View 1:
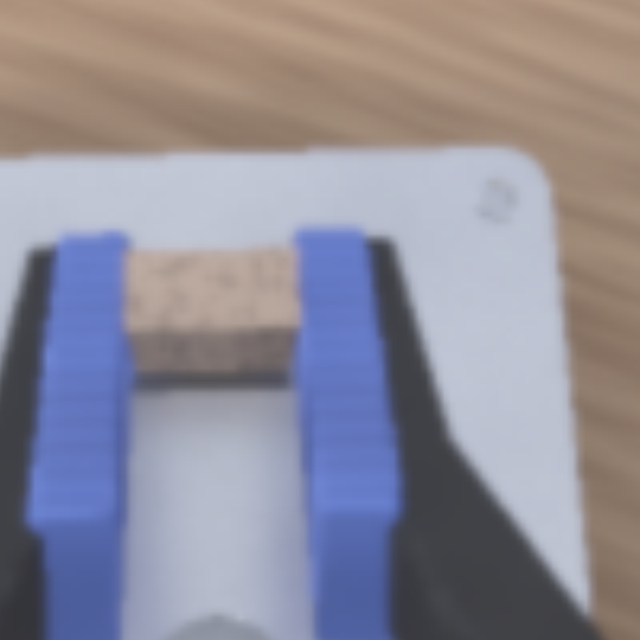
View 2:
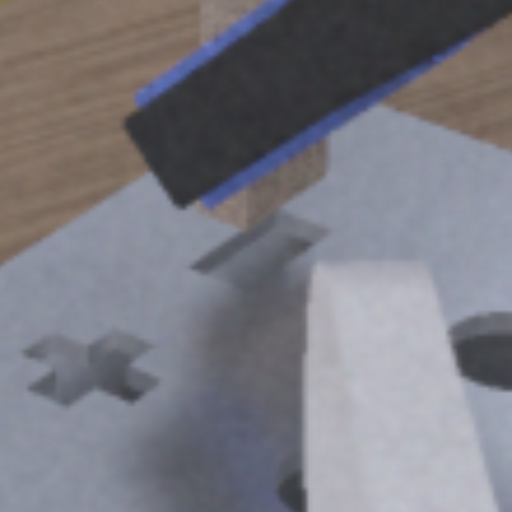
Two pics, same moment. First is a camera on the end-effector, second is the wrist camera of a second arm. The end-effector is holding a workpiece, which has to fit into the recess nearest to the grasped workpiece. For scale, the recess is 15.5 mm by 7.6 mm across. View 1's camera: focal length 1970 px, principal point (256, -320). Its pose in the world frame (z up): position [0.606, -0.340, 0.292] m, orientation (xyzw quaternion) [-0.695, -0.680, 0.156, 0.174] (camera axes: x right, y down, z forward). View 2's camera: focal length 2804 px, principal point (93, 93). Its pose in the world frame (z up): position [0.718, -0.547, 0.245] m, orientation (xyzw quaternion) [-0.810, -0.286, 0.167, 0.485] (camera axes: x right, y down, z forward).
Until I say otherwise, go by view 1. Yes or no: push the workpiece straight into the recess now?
Yes. It's lined up and straight, so slide it straight in.
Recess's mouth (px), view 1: (211, 349)
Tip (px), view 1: (213, 334)
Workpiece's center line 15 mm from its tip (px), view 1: (212, 306)
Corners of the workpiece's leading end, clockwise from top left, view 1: (136, 300), (288, 296), (291, 368), (136, 372)
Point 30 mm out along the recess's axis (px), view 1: (211, 294)
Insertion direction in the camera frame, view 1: [-0.02, 0.45, 0.89]
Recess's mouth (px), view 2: (261, 248)
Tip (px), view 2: (261, 193)
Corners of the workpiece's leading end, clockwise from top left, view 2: (194, 210), (276, 156), (326, 176), (246, 231)
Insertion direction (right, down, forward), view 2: [-0.01, 0.88, 0.47]
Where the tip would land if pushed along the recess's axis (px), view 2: (259, 246)
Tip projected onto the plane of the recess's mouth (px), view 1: (213, 344)
